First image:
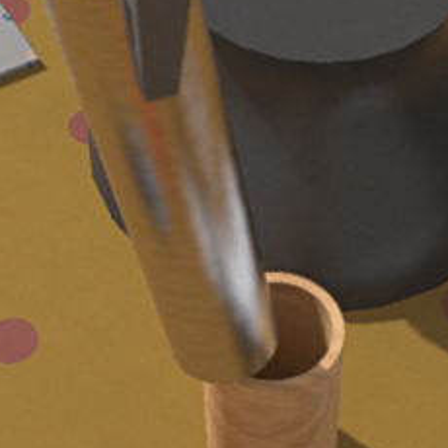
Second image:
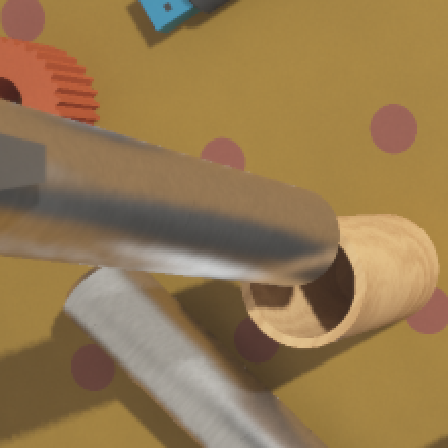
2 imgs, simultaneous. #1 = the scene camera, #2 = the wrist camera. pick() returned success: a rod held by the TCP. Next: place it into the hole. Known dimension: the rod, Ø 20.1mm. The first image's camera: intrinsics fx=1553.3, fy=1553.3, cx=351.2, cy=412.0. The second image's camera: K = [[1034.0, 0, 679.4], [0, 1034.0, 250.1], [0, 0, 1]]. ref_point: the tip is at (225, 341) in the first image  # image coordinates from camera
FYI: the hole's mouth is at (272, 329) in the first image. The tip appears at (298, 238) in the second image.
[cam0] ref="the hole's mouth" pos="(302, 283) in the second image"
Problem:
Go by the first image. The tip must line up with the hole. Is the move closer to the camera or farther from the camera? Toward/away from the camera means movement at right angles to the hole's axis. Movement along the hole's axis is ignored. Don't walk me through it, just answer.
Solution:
farther

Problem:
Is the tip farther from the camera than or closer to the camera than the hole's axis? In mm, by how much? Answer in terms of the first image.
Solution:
3.4 mm closer

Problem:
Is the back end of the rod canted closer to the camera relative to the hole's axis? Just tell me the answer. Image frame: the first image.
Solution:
yes

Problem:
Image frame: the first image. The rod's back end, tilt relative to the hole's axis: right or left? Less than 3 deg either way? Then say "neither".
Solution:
left

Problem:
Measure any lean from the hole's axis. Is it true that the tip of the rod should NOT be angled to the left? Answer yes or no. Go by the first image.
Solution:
no

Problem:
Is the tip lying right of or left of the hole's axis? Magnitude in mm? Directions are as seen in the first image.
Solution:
8.8 mm left
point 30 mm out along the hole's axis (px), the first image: (273, 229)
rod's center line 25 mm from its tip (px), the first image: (204, 270)
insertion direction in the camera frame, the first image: [-0.05, 0.53, 0.85]
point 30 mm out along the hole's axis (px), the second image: (223, 298)
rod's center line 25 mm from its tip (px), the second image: (228, 224)
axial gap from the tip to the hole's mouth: 1.4 mm
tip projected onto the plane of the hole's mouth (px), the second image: (301, 238)
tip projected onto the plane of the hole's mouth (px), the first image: (225, 345)
